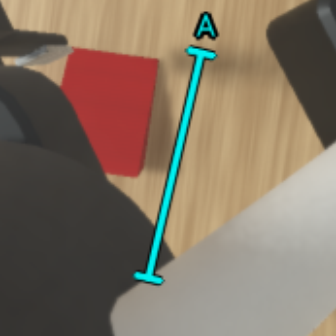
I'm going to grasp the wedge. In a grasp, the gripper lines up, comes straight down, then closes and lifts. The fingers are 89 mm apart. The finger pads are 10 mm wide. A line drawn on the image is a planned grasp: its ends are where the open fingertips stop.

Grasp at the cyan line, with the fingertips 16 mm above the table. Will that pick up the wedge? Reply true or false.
false
